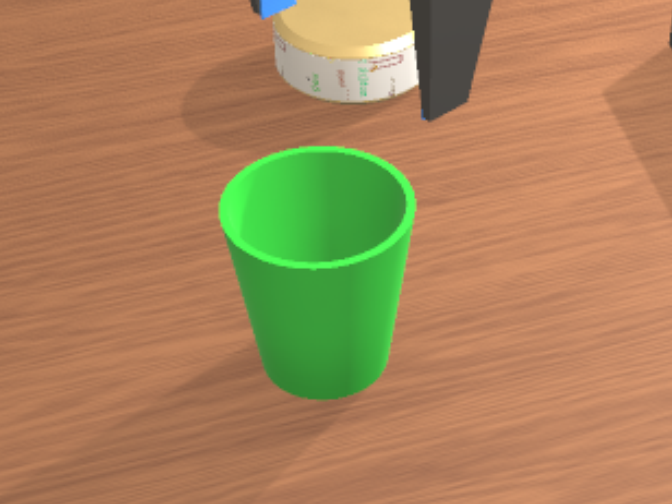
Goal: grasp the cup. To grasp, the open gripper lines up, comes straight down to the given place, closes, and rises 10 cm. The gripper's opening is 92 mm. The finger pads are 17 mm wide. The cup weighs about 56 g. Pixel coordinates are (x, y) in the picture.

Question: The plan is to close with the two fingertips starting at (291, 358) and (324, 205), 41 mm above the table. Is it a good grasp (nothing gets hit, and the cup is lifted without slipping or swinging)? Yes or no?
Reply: Yes
